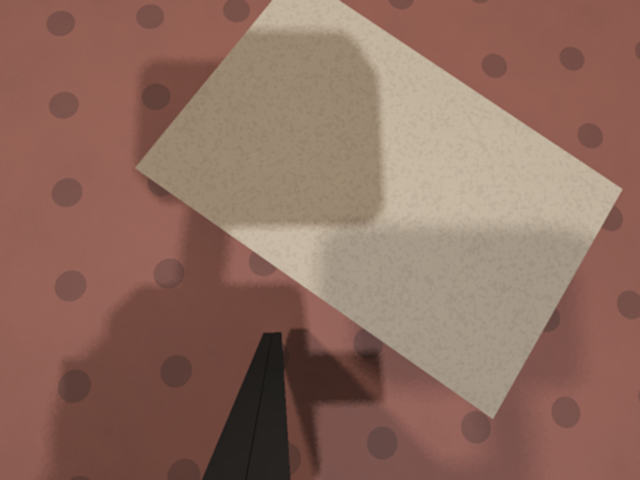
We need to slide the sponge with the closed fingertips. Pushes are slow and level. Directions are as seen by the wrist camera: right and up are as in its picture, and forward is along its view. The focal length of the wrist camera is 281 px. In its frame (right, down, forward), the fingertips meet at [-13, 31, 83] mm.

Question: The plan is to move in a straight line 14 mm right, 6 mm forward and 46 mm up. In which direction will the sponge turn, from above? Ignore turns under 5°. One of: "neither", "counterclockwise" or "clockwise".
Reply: clockwise
